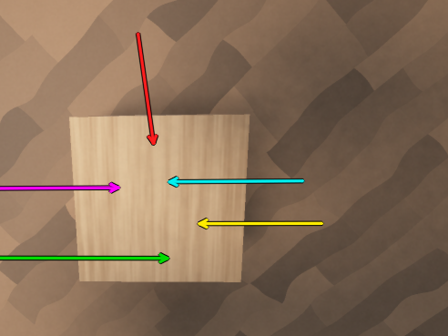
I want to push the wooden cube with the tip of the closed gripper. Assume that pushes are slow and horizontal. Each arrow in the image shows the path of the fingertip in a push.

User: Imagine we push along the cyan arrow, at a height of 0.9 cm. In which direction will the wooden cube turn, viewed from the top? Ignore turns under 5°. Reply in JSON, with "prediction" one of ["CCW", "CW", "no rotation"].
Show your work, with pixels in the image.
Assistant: The push goes from [302, 180] to [169, 181].
In the image, it goes mostly left.
The center of mass is at [159, 186]. Projected to the push's height, it's at [159, 181].
The push's line passes through the center of mass.
Pushing left, through the center of mass, slides it with almost no turn.
Answer: {"prediction": "no rotation"}
